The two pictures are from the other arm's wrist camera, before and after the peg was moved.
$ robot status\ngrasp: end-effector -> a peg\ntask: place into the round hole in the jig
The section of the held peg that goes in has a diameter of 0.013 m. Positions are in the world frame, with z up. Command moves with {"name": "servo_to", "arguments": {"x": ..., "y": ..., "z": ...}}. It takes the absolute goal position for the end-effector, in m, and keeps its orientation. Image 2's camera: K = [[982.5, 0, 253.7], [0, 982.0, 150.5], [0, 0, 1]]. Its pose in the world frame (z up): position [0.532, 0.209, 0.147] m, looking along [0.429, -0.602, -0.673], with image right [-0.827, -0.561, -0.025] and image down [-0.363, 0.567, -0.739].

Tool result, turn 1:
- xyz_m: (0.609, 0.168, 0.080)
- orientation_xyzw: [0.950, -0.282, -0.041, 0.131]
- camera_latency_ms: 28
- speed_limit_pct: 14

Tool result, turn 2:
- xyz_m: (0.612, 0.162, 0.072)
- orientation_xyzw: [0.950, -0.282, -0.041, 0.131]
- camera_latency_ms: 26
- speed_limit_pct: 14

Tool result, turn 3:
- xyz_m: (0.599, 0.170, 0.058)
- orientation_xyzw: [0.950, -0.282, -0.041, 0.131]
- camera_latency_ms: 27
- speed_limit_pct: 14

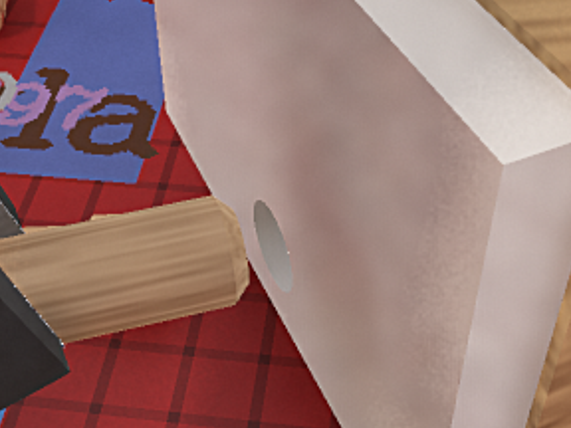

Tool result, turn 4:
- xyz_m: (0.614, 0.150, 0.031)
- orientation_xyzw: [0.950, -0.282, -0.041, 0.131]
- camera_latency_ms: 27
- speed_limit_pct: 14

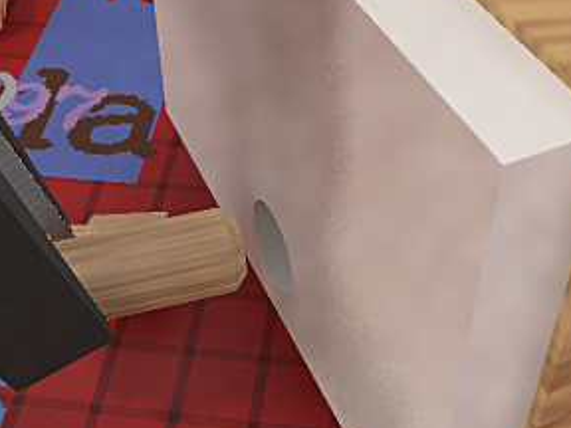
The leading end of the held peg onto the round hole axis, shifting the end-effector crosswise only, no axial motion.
{"name": "servo_to", "arguments": {"x": 0.614, "y": 0.150, "z": 0.028}}
